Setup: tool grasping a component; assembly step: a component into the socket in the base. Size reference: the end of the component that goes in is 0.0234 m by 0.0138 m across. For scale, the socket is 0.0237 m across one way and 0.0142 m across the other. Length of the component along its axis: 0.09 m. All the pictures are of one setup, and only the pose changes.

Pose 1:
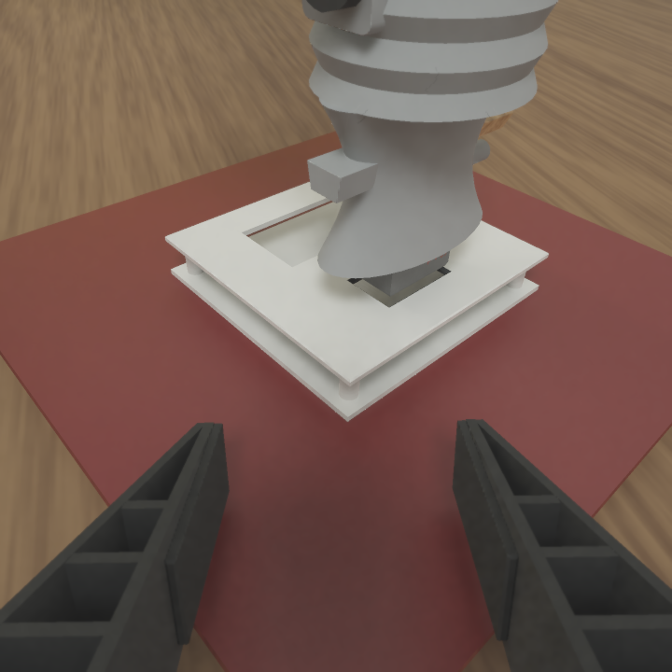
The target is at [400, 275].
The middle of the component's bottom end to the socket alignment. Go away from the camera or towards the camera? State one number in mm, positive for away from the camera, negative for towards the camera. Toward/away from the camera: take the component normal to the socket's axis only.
0.0

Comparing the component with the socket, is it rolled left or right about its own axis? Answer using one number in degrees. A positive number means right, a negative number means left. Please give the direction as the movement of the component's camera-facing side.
0

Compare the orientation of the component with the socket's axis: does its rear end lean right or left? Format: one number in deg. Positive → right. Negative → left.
0
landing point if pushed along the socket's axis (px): [400, 275]

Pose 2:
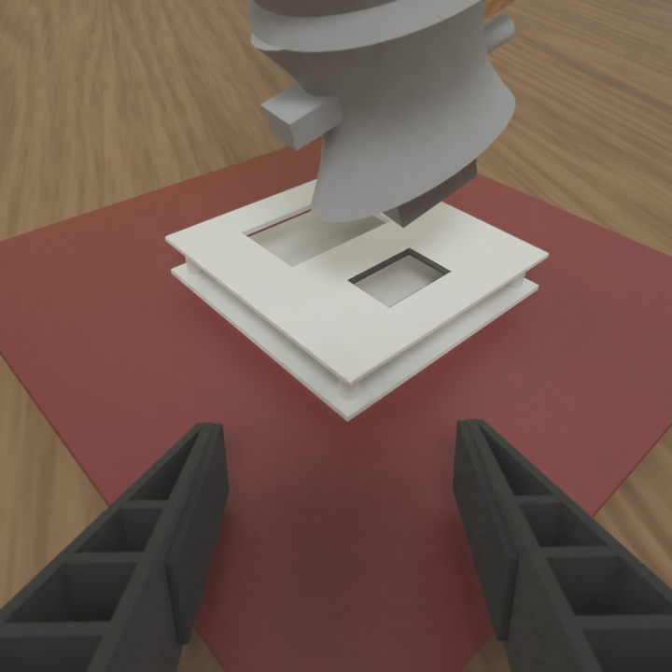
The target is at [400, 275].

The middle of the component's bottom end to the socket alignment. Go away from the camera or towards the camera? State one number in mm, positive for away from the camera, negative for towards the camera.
2.6

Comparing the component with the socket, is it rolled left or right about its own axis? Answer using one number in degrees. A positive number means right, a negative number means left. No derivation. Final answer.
-8

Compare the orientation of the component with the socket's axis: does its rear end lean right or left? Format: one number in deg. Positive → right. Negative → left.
-13
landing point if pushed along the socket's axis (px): [409, 282]

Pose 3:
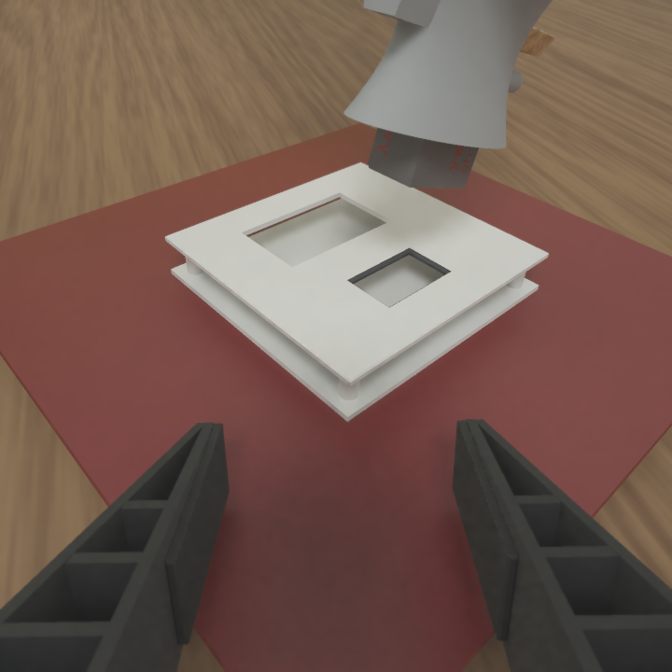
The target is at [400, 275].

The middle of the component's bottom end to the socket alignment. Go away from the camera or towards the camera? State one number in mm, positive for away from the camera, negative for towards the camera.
-2.5

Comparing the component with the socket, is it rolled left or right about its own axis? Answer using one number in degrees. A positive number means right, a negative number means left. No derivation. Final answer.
0

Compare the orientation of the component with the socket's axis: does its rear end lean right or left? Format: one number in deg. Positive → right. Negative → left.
11
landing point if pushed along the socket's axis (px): [405, 271]

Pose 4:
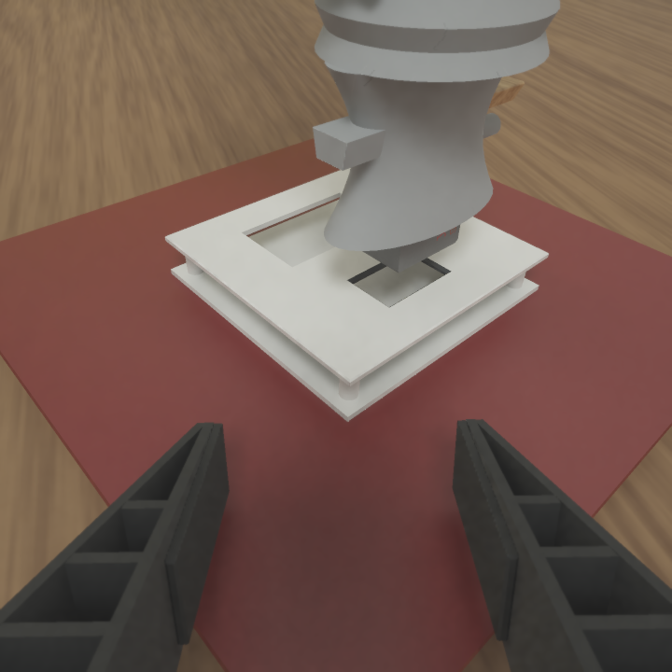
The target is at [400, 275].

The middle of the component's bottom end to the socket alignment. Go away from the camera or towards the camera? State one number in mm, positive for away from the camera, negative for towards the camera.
-1.3

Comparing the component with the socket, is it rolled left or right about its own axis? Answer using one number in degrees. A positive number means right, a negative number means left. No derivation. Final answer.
-1

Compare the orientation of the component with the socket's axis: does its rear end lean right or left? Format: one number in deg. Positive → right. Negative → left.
-1
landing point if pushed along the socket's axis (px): [405, 273]

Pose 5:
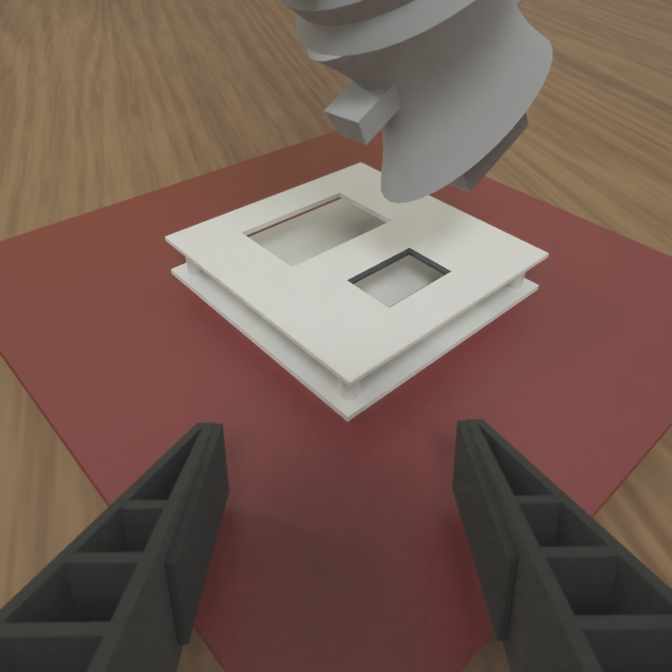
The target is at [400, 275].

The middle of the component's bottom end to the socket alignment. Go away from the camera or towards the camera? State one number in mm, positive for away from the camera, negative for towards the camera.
-11.8

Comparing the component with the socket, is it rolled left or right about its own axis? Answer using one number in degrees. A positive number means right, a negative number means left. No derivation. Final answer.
-2

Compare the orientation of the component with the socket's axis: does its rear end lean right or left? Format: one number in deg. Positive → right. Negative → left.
-22
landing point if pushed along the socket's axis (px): [457, 260]

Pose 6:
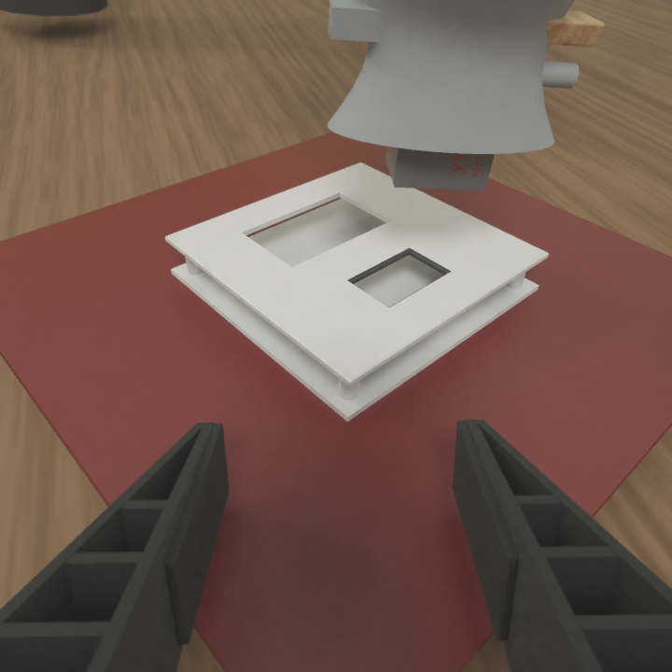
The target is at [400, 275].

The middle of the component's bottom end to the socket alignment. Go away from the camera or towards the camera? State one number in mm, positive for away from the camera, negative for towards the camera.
-7.5

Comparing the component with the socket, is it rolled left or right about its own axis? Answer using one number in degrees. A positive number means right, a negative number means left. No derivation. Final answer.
-39

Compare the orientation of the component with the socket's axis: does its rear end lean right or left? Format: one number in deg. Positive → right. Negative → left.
2
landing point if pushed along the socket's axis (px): [421, 263]

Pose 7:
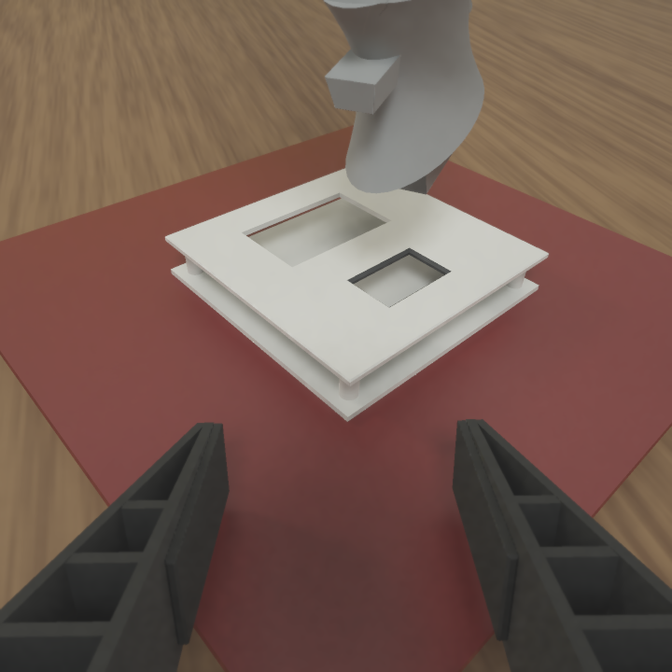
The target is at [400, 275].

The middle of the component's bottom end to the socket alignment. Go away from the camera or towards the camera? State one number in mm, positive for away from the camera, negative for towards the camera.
-9.7

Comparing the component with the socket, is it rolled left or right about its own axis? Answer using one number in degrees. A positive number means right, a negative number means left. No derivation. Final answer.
19

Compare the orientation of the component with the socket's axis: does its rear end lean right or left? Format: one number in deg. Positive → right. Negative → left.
-8
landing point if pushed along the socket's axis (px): [407, 257]
